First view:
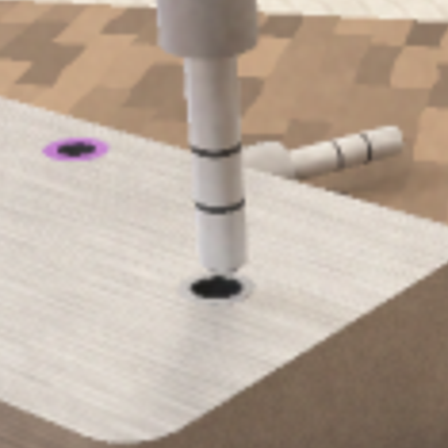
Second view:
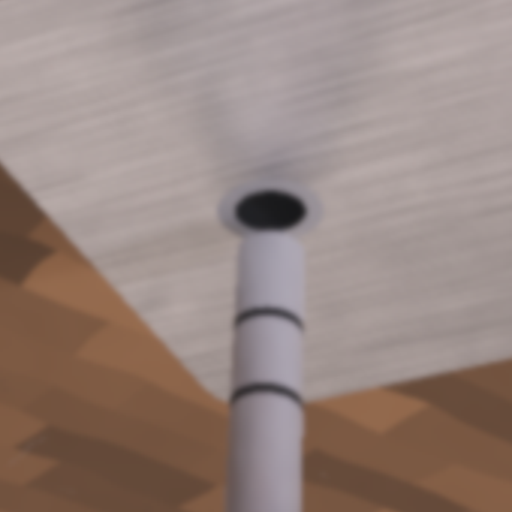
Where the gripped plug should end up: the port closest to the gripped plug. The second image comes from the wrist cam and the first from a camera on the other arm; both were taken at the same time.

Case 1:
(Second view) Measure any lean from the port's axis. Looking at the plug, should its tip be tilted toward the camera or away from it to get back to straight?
toward
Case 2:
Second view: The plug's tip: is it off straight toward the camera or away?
Away, by 2°.
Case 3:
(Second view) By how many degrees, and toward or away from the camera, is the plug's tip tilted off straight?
2 degrees, away from the camera.
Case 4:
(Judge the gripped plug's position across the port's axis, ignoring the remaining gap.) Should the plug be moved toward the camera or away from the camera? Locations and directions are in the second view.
toward the camera
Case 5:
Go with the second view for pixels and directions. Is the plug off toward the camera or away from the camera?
away from the camera
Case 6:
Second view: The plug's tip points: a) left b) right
b
